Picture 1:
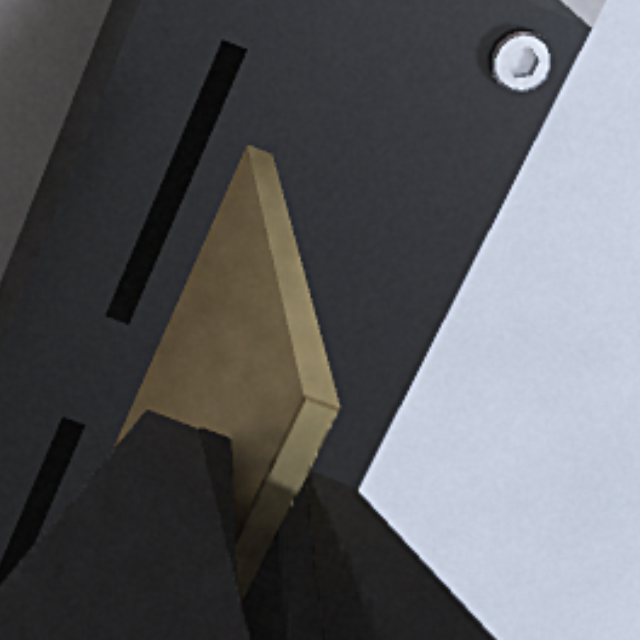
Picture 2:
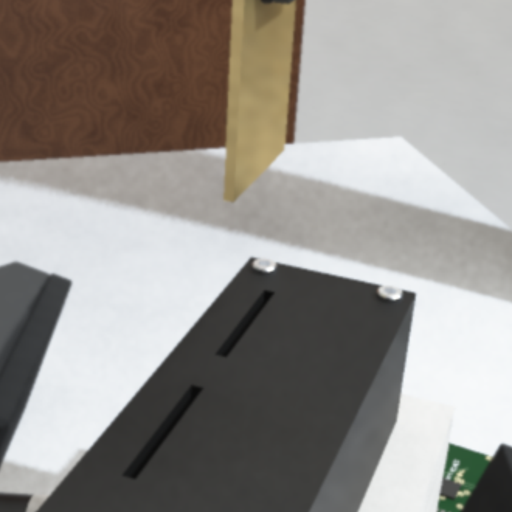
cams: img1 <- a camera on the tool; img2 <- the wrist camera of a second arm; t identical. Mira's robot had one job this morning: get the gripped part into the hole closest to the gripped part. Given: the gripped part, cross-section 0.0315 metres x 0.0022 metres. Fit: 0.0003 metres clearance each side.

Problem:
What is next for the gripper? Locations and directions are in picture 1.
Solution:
It's lined up and straight, so slide it straight in.

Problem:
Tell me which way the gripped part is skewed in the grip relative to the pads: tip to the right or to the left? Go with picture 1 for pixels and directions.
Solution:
left

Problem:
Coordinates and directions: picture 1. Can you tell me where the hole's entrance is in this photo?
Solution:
(174, 186)

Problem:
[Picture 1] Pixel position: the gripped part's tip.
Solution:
(185, 317)

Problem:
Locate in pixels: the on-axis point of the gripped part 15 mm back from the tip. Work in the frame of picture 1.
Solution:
(191, 391)

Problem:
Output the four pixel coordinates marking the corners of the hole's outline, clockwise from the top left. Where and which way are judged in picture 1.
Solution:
(222, 39), (247, 49), (128, 325), (104, 316)

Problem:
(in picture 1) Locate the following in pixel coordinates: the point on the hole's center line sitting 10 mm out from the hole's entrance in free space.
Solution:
(176, 218)

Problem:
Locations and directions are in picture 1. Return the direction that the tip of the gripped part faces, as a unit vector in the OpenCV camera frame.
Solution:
[-0.04, -0.40, 0.92]

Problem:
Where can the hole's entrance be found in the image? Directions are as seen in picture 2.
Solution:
(246, 321)

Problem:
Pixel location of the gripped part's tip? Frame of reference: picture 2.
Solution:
(255, 174)

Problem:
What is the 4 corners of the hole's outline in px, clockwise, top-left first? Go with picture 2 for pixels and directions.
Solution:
(264, 289), (275, 292), (226, 357), (214, 354)

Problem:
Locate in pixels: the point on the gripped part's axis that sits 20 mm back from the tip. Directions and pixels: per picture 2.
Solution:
(261, 81)

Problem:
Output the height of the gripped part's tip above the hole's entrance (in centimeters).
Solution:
3.57

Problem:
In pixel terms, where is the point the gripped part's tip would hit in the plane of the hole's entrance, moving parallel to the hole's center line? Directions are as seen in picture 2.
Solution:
(246, 321)

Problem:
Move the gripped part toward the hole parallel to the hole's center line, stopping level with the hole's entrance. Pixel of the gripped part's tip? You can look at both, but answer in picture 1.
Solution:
(174, 185)

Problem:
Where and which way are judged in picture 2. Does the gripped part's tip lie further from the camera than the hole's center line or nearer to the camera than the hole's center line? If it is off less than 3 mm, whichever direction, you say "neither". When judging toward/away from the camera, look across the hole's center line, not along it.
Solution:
neither
